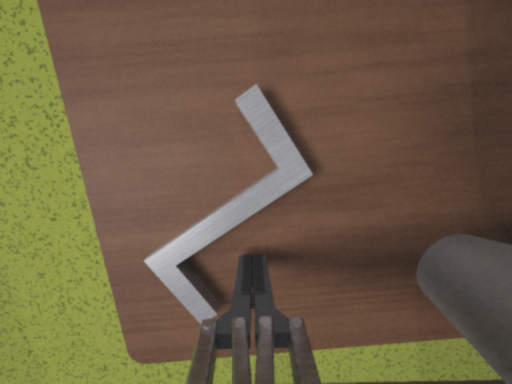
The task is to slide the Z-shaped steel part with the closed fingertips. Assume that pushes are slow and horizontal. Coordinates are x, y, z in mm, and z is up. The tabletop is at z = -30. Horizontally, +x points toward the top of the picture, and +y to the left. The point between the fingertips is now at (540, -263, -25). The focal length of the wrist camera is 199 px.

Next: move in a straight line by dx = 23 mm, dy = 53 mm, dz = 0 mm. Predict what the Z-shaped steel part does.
It slides, and turns clockwise by about 15° (seen from above).

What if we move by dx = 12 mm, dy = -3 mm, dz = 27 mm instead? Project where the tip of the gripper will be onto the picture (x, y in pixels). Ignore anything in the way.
(257, 267)

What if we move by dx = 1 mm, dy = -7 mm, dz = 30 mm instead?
(264, 286)

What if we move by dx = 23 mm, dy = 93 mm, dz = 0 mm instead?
(123, 233)
